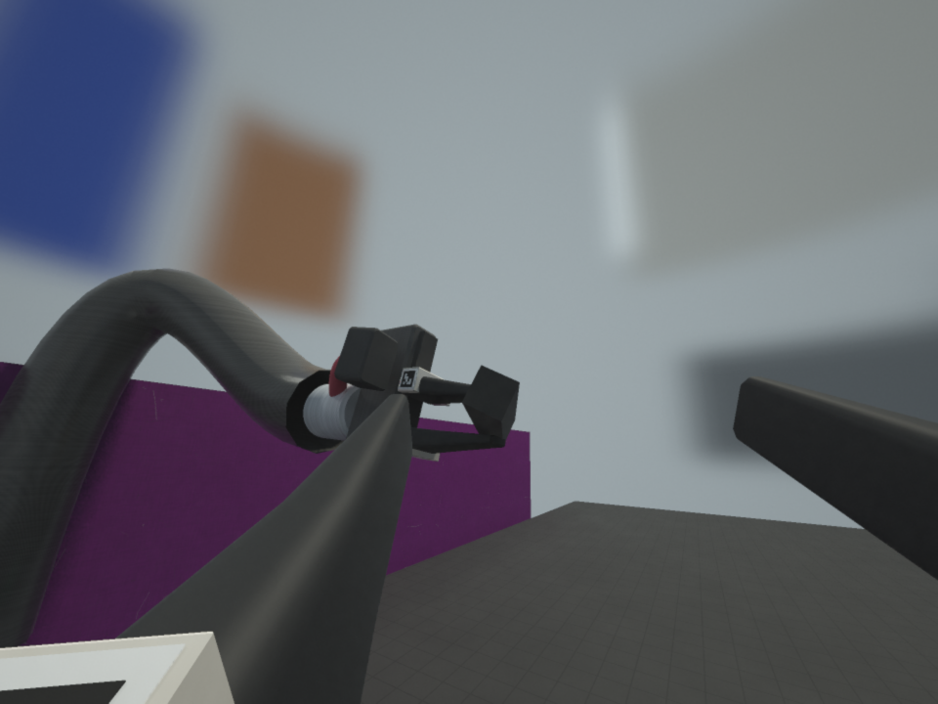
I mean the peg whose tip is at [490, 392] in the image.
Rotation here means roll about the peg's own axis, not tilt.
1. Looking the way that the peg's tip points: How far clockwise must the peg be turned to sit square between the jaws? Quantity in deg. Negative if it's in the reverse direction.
+17

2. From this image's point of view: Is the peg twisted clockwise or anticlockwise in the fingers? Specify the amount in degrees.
17 degrees clockwise

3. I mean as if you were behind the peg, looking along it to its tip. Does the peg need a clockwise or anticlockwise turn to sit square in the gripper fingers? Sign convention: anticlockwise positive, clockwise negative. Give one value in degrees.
-17
